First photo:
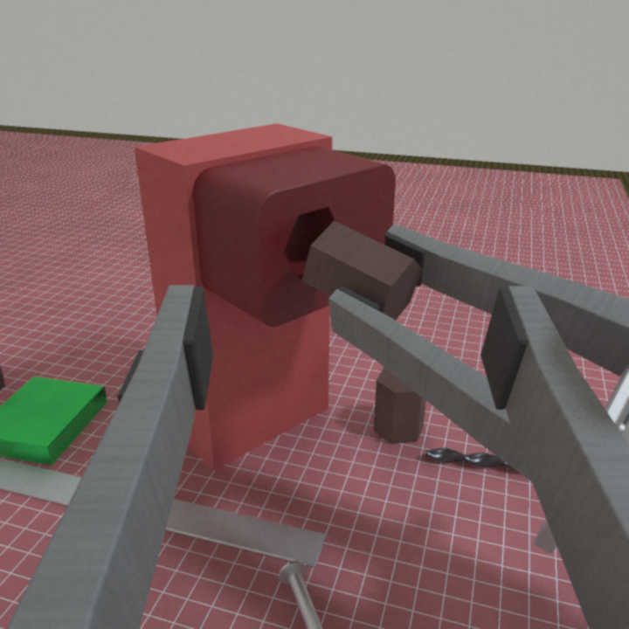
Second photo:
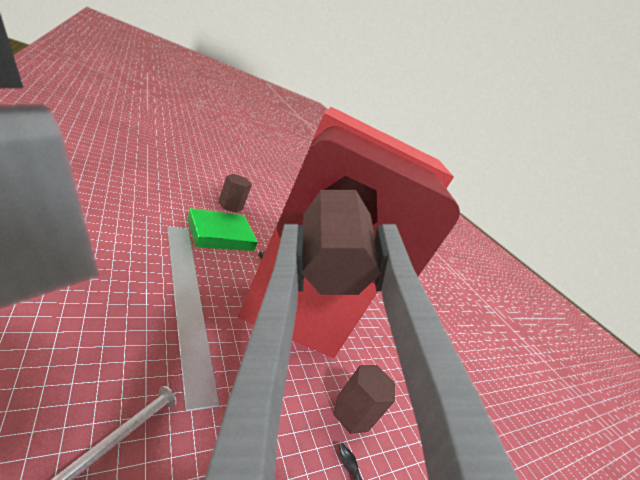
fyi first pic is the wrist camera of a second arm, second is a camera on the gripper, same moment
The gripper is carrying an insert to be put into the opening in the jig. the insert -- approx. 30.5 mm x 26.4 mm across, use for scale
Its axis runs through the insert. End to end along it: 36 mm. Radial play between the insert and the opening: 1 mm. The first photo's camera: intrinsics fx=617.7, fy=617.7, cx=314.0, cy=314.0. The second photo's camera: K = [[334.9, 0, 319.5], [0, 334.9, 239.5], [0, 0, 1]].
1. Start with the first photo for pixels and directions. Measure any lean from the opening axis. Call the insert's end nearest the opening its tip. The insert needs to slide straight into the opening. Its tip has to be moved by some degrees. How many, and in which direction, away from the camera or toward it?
17.6 degrees, away from the camera.

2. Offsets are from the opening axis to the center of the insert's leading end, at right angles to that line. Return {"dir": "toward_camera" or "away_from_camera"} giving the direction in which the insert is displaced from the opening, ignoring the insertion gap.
{"dir": "toward_camera"}

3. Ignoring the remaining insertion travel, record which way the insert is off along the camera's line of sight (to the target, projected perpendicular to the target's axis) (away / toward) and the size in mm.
Toward, 3.7 mm

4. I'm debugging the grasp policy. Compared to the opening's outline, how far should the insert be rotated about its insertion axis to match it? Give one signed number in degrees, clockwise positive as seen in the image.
22.6°

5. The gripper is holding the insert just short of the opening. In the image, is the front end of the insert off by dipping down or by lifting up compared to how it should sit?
up

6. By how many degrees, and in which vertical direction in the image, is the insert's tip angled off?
3.5° up

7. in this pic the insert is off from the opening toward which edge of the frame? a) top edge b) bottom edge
b

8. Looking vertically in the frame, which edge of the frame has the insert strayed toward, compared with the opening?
The bottom edge

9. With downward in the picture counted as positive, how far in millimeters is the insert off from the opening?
+2.9 mm
